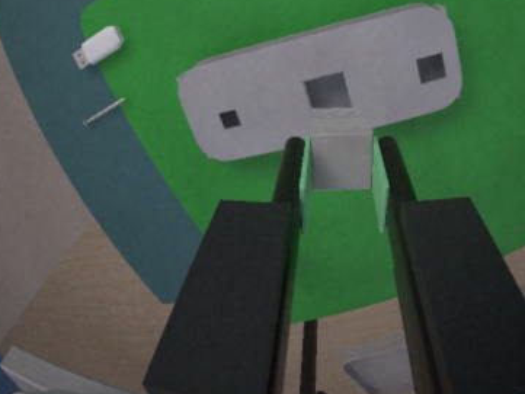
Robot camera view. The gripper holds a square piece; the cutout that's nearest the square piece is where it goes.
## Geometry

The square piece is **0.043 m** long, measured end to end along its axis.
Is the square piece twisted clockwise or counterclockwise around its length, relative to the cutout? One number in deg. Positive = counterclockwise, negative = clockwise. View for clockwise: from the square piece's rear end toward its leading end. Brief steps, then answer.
Across its leading end, its midline runs from (313, 130) to (357, 129)
Matched to the cutout, that would run from (313, 136) to (356, 124)
So it's rolled about 15° clockwise
So: -15

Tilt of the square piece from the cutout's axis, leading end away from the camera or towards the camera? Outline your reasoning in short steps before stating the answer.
Leading end at (335, 130)
30 mm back along its center line: (339, 151)
If it were straight, that would be at (336, 164)
The difference has a component of 11.9 px towards the camera
At about 2.22 px/mm, that's 11.9 / 2.22 = 5.4 mm
Its rear end leans asin(5.4 / 30) = 10° that way, so its leading end points away from the camera
So: away

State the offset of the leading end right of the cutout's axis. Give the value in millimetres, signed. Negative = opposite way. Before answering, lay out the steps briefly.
Leading end at (335, 130), cutout at (328, 95)
Gap along the axis ≈ 38.3 mm
Pushed straight in, it lands at (334, 100)
Its miss has a component of 5.5 px right
Scale that way ≈ 1.8 px/mm
Offset = 5.5 / 1.8 = 3.1 mm
So: 3.1
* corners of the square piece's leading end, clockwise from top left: (312, 109), (357, 108), (357, 150), (313, 151)
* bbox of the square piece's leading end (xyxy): [312, 108, 357, 151]
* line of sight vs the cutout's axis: 21°
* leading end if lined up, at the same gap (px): (328, 125)
